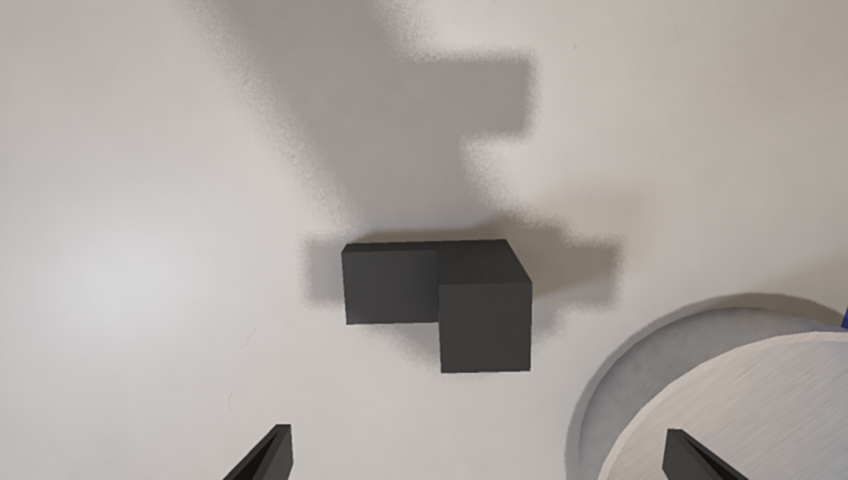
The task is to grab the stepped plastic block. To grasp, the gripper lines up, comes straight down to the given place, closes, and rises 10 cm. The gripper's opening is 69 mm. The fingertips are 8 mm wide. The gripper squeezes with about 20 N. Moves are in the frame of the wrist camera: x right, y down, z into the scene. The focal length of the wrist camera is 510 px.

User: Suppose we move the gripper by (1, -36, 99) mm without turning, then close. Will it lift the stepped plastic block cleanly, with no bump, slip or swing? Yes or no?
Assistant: No

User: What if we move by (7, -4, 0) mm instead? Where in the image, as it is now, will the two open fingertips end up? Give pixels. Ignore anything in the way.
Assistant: (329, 421) and (702, 426)

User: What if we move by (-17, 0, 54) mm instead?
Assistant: (283, 370) and (520, 373)
